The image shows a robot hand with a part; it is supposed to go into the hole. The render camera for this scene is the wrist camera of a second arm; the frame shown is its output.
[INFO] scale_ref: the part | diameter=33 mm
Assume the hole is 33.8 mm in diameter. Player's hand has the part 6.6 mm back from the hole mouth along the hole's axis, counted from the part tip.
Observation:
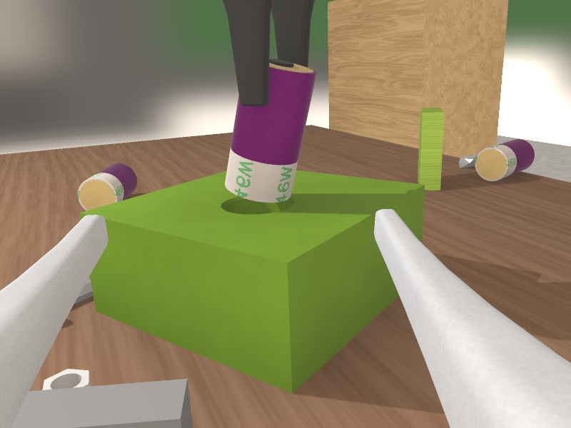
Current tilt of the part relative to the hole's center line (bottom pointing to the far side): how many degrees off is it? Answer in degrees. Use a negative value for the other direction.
7
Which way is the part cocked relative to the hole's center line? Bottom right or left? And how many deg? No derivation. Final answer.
left, 13°
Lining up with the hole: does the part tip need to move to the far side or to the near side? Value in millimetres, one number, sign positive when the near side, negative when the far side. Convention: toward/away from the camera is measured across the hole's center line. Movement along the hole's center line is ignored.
2
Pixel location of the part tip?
(257, 189)
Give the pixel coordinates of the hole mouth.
(257, 203)
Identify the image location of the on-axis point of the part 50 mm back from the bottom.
(276, 88)
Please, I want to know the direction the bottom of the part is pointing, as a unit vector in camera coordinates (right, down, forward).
[-0.19, 0.90, 0.39]
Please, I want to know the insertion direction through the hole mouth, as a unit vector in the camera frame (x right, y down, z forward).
[0.04, 0.96, 0.29]
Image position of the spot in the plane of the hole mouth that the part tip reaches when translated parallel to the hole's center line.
(258, 202)
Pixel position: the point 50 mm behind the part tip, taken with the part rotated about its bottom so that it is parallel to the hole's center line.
(252, 85)
